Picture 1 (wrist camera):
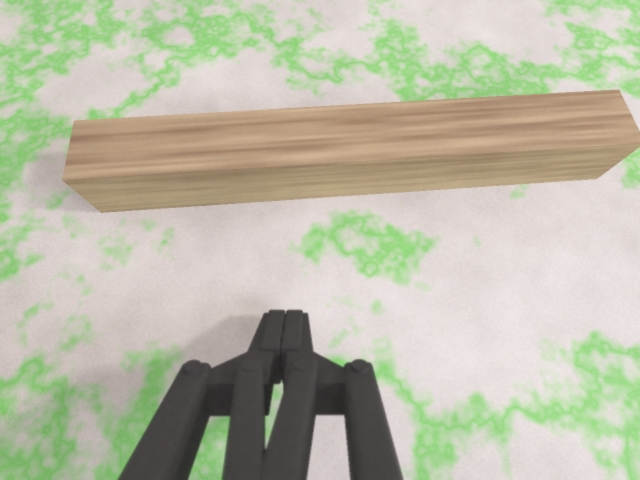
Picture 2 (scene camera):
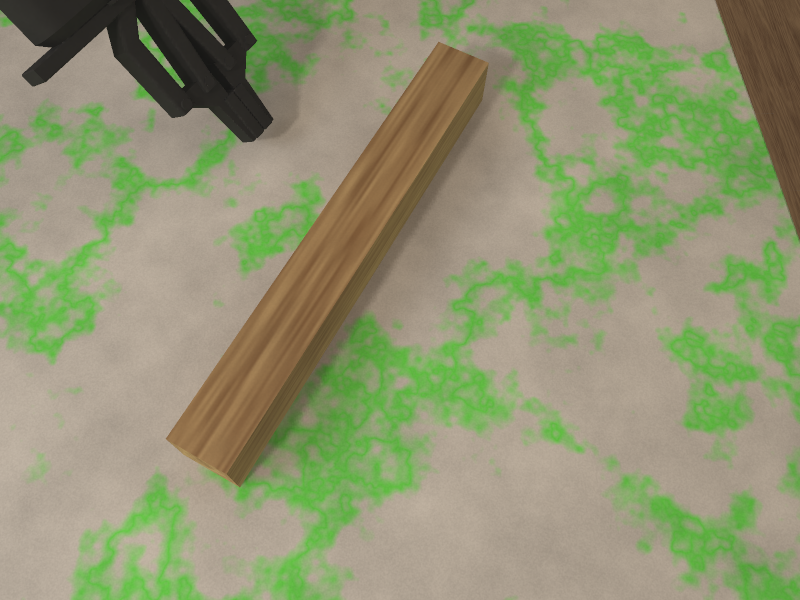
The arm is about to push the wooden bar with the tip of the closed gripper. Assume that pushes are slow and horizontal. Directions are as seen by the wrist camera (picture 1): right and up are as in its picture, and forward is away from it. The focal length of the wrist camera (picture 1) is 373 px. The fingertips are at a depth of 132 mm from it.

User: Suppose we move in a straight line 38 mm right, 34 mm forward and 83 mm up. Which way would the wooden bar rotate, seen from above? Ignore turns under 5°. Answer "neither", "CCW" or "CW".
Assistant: neither
